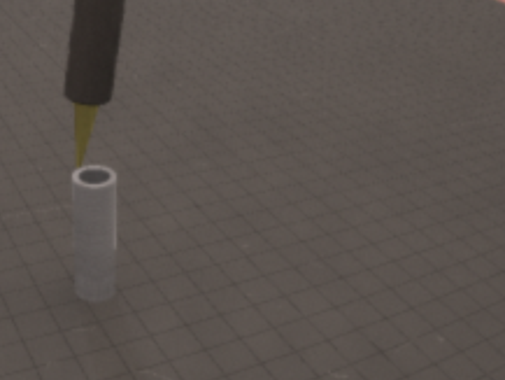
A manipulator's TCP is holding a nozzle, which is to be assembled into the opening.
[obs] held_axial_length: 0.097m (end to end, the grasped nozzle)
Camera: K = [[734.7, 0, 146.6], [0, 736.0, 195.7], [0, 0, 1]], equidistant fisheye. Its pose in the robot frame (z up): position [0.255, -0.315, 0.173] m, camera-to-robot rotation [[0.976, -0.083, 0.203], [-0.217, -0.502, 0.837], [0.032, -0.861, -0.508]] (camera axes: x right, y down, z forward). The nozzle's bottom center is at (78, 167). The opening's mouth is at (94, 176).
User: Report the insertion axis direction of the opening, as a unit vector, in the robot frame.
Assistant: [0.00, 0.00, -1.00]

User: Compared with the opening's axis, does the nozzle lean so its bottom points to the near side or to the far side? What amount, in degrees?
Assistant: near side, 4 degrees

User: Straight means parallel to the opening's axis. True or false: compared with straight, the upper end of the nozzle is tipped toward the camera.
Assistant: False

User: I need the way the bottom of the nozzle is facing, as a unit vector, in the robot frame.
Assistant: [-0.13, -0.05, -0.99]

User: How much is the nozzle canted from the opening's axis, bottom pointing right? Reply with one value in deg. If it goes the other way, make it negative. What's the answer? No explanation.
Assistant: -7

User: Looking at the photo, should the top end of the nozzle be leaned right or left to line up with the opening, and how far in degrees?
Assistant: Left, 7°

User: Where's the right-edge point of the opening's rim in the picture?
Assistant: (110, 176)

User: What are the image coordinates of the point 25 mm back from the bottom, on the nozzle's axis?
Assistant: (87, 98)

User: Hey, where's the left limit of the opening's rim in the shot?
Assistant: (78, 176)

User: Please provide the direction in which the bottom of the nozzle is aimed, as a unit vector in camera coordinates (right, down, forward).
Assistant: [-0.15, 0.89, 0.43]

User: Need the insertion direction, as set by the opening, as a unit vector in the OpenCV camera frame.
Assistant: [-0.03, 0.86, 0.51]

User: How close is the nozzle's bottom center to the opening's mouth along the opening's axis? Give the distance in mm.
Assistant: 4 mm

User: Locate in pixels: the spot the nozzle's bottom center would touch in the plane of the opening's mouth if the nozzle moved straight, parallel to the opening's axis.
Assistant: (78, 177)
